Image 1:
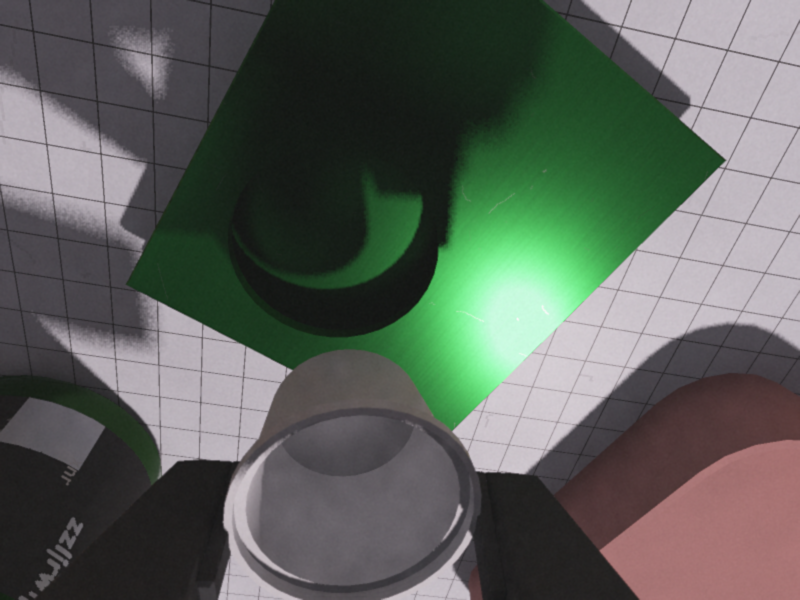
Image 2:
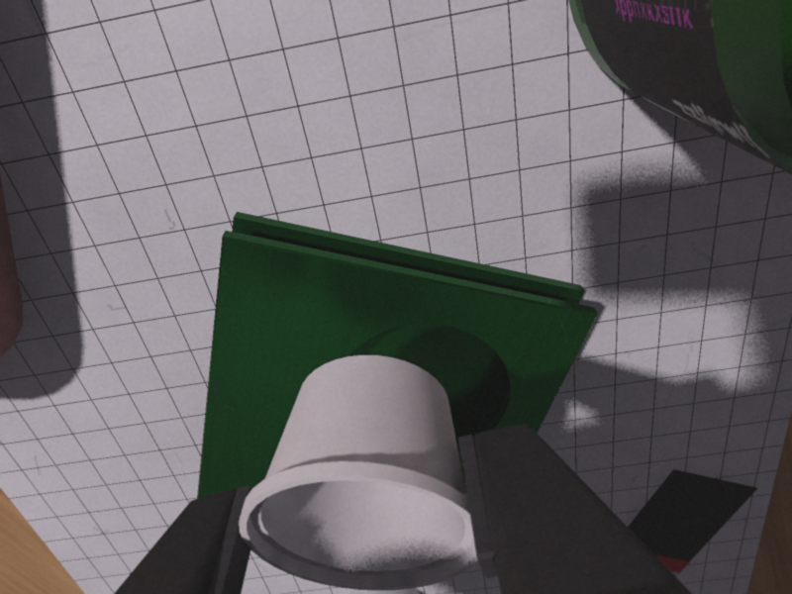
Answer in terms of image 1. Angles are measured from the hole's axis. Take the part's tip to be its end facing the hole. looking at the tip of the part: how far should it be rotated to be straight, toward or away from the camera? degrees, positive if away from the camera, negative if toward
-9°
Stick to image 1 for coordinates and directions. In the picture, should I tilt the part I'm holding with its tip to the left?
No
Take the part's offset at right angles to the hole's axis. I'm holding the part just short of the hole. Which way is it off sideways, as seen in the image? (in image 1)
Right.
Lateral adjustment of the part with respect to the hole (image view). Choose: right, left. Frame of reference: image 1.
Left
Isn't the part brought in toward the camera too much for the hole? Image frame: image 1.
No
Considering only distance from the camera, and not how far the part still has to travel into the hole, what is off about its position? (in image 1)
It is too far from the camera
